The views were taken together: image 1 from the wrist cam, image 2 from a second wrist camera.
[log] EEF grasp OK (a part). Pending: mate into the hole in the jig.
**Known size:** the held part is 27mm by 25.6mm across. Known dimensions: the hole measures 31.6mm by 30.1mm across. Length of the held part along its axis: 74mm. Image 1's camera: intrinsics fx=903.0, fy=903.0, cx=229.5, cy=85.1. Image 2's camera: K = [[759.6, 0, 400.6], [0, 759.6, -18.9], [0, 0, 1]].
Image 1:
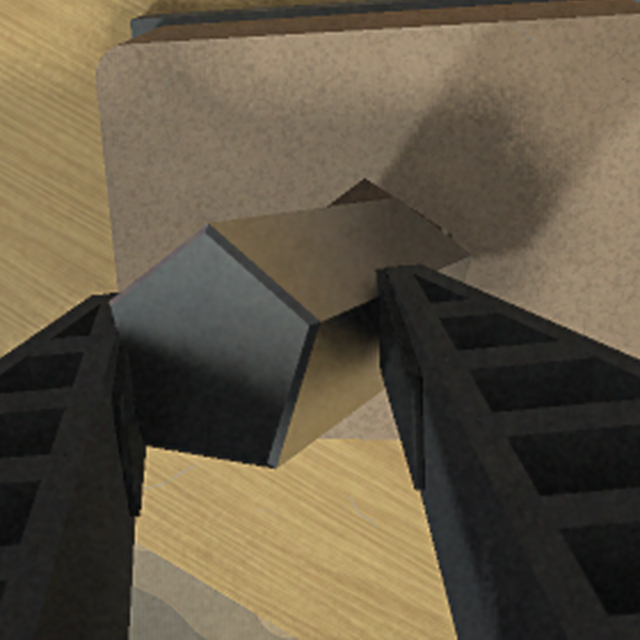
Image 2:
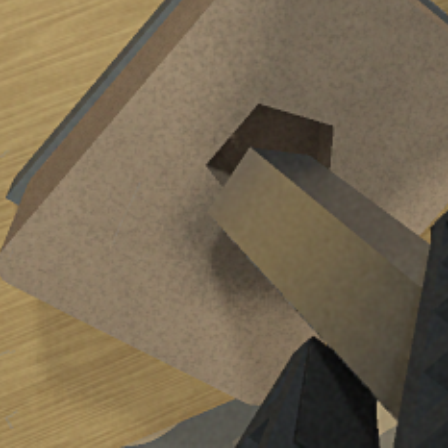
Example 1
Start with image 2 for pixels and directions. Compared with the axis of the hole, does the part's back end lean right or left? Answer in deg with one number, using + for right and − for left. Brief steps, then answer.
Tip at (263, 196)
50 mm back along its center line: (386, 308)
If it were straight, that would be at (286, 349)
The difference has a component of 106.5 px right
At about 5.71 px/mm, that's 106.5 / 5.71 = 18.7 mm
Its back end leans asin(18.7 / 50) = 22° that way, so its tip points left
=> 22

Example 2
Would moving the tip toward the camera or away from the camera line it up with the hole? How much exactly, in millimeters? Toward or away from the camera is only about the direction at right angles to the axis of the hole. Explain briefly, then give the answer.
Image 2: tip at (263, 196), hole at (275, 163)
Image 1: tip at (399, 275), hole at (369, 261)
Let g be the gap along the axis, d the offset away from image 2's camera, and s the offset to the right in image 2
s ≈ -4.2 mm
In image 2 it looks 6.7 mm out along the axis: 0.49 g + 0.87 d + 0.02 s = 6.7
In image 1 it looks 1.8 mm out along the axis: 0.36 g - 0.77 d - 0.52 s = 1.8
Solving: g = 7.1 mm, d = 3.8 mm
=> 3.8 mm toward
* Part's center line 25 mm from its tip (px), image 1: (353, 293)
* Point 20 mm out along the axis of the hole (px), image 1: (365, 304)
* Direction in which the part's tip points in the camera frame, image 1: [0.46, 0.07, 0.89]
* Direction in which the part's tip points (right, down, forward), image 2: [-0.59, -0.19, 0.79]
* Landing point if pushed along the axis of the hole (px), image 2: (261, 181)
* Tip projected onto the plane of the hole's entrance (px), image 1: (399, 260)
